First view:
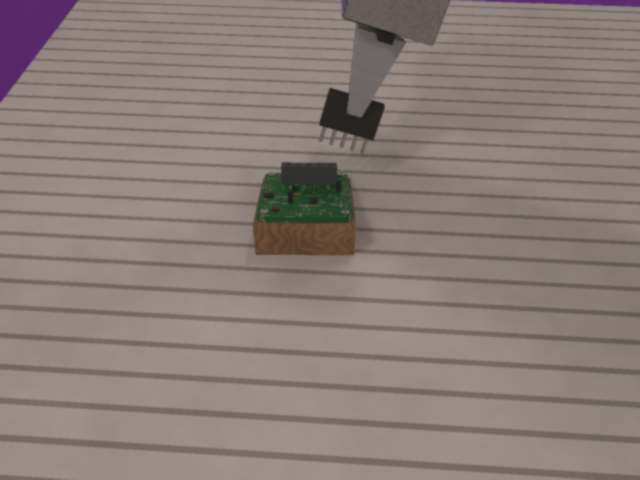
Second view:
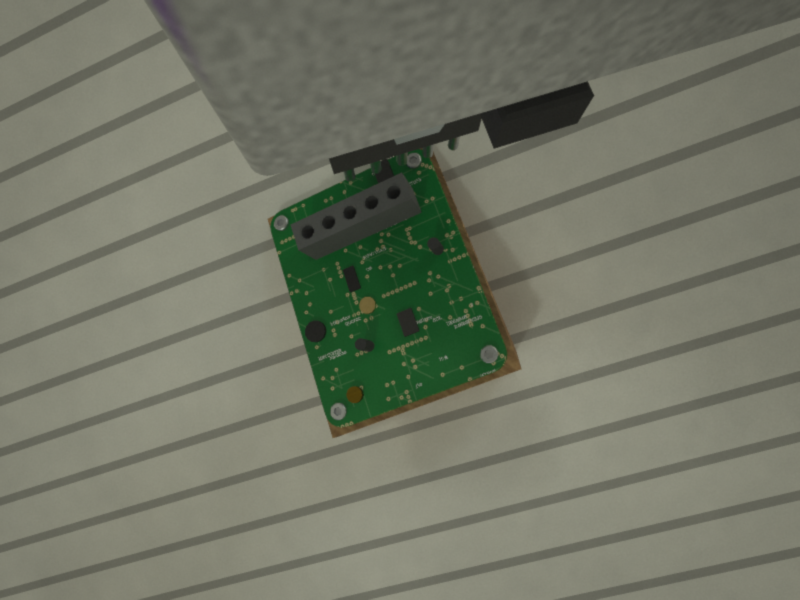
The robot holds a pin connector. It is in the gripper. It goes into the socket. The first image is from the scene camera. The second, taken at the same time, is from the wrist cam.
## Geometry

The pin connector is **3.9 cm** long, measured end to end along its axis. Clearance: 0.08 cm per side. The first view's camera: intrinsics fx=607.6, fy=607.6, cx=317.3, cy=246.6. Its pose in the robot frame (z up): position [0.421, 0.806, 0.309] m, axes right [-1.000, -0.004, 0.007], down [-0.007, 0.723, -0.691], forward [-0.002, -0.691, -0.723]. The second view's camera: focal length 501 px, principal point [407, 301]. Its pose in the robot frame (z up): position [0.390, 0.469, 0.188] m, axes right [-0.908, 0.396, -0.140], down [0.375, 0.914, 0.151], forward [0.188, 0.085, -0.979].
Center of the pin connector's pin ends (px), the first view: [341, 147]
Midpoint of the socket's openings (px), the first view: [309, 164]
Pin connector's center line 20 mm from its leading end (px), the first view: [349, 121]
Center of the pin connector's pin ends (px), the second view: [401, 161]
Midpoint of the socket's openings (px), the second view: [349, 212]
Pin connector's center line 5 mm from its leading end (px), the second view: [401, 152]
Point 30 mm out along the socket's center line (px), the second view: [308, 175]
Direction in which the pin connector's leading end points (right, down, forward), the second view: [-0.01, 0.21, 0.98]
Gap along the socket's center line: 13.2 mm
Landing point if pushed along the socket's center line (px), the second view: [413, 178]
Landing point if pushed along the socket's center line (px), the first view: [340, 164]

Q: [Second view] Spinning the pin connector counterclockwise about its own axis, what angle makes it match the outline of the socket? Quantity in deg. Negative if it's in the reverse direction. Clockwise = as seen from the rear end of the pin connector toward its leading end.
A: +1.1

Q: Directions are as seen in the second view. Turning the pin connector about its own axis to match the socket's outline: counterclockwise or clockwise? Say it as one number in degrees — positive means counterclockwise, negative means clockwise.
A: +1.1

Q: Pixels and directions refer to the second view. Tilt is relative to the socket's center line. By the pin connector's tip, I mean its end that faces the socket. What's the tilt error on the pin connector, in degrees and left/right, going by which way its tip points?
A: 15.6° left

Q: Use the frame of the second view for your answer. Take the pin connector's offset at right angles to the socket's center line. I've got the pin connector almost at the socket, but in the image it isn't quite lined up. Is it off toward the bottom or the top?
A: top

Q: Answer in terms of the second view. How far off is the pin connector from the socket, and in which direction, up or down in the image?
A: 9.2 mm up

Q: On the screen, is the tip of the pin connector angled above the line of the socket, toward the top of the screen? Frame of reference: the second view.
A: No

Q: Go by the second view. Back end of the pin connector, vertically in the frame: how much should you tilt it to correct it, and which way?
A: 2.5°, down

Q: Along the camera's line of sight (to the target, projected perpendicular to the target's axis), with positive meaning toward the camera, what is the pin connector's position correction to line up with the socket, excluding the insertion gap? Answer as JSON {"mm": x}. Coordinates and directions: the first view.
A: {"mm": 1.6}
